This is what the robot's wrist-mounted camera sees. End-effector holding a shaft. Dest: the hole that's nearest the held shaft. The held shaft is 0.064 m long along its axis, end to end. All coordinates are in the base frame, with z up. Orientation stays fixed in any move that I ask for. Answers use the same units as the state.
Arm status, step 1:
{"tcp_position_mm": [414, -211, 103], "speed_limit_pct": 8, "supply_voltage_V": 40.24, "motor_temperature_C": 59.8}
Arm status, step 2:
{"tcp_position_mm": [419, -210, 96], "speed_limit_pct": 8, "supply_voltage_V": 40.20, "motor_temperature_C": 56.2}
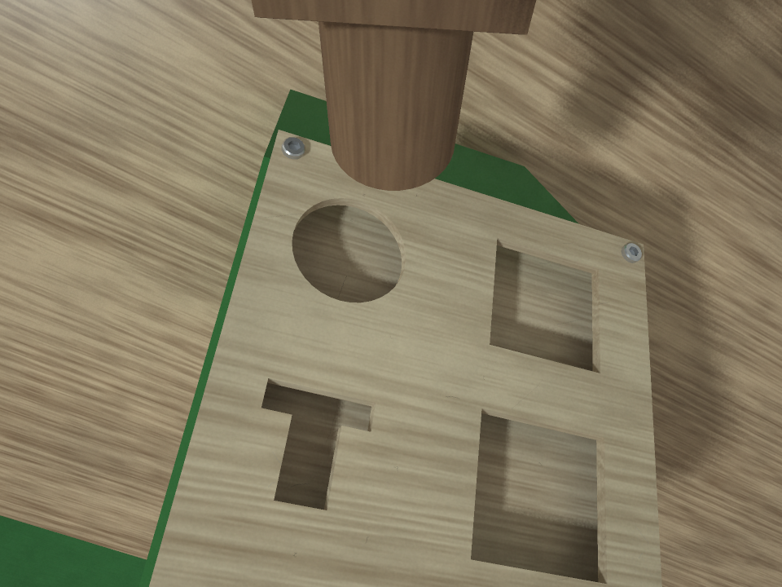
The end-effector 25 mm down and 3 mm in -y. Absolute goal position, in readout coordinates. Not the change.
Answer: [419, -213, 71]
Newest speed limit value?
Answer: 8%
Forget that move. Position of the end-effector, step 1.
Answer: [414, -211, 103]
